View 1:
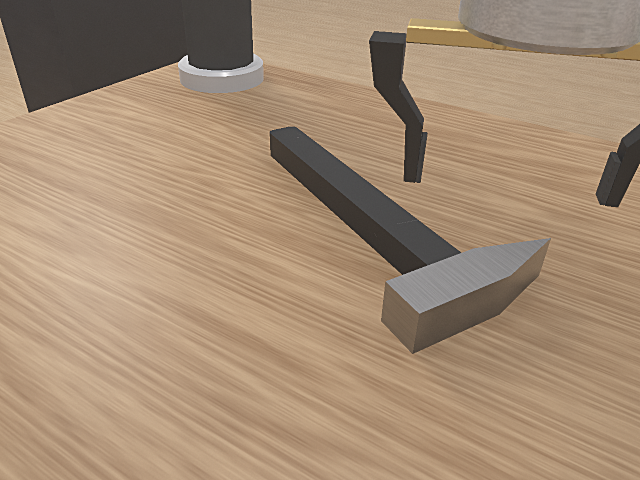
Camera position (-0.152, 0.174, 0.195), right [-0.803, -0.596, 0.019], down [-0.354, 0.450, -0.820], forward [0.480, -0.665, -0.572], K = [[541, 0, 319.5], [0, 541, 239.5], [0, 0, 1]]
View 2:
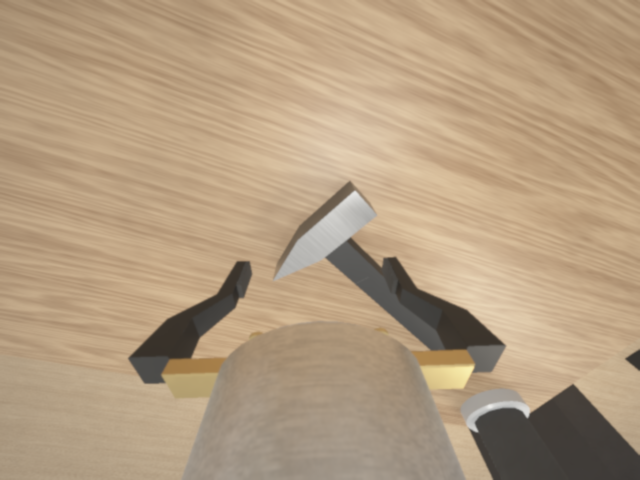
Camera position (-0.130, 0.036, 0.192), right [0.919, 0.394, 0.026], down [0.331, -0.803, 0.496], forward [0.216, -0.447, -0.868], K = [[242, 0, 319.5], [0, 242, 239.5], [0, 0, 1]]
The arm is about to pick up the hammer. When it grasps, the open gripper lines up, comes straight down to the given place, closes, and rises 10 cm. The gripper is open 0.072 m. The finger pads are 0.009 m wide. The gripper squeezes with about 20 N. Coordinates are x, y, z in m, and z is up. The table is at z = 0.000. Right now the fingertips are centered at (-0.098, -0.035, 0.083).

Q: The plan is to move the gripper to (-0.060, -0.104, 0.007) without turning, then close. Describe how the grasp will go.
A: A finger hits the hammer on the way in.

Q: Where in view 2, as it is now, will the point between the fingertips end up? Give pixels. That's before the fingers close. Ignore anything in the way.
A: (324, 285)

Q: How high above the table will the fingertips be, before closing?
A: 0.007 m

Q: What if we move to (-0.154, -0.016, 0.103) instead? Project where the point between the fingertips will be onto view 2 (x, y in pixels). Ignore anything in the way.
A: (205, 215)
